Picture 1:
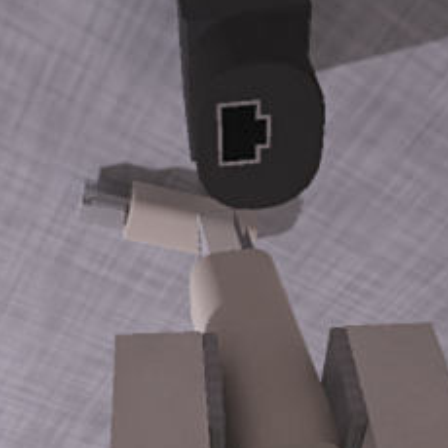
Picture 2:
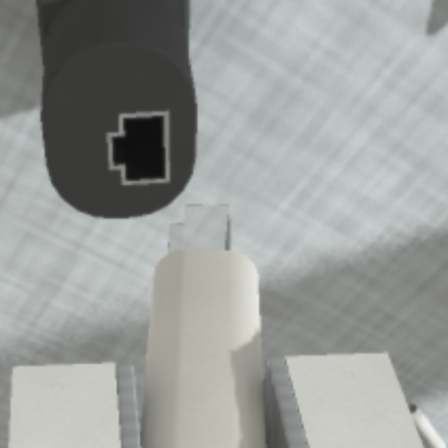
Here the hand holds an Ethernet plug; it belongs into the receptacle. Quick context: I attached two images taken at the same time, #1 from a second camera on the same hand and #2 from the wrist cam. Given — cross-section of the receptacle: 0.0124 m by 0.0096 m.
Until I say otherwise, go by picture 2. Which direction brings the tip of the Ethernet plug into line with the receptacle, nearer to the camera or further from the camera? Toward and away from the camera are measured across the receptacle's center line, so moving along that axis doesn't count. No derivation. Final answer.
further
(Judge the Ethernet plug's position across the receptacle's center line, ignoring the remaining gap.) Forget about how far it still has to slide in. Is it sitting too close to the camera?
Yes
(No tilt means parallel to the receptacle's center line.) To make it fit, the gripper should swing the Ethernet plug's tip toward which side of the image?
Left
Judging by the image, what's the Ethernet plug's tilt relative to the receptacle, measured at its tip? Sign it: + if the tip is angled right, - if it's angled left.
5.7°
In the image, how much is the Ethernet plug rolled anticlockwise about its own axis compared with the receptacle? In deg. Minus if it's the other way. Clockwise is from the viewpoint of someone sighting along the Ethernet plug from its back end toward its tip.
-2.5
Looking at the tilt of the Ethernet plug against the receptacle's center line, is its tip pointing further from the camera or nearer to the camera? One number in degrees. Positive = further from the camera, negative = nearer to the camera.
1.2
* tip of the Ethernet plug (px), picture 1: (215, 237)
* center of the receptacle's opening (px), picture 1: (239, 134)
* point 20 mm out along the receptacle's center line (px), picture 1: (249, 184)
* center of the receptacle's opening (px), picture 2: (144, 149)
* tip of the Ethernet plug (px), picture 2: (204, 237)
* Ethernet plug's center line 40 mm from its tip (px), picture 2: (201, 418)
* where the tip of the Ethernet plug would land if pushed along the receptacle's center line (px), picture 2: (187, 132)
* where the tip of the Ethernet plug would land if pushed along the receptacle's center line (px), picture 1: (203, 148)
